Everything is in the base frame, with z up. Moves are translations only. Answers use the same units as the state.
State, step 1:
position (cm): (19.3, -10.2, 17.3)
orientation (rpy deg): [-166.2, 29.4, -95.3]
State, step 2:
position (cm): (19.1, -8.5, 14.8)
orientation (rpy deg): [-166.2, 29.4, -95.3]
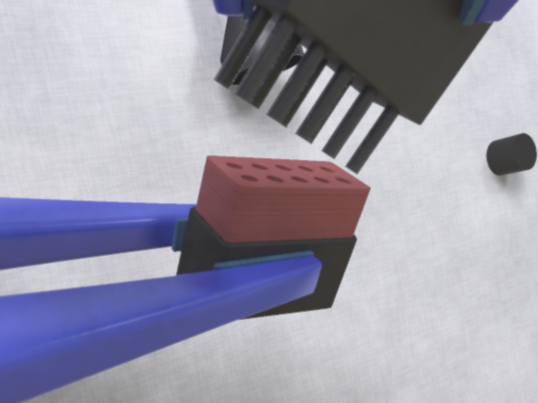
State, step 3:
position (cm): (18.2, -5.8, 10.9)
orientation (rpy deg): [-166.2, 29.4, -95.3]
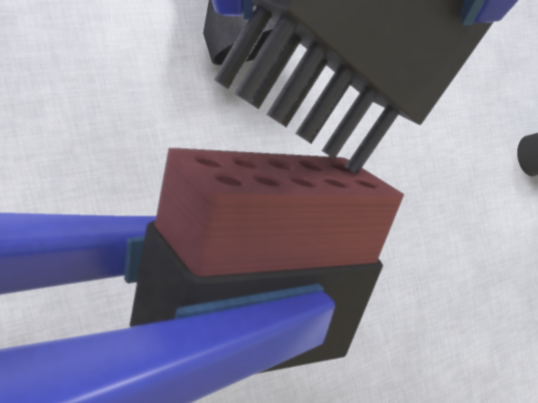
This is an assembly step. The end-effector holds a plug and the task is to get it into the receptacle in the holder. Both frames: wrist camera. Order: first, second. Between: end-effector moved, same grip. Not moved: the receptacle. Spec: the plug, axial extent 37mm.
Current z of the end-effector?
10.9
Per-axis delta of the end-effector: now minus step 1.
(-1.1, 4.4, -6.4)
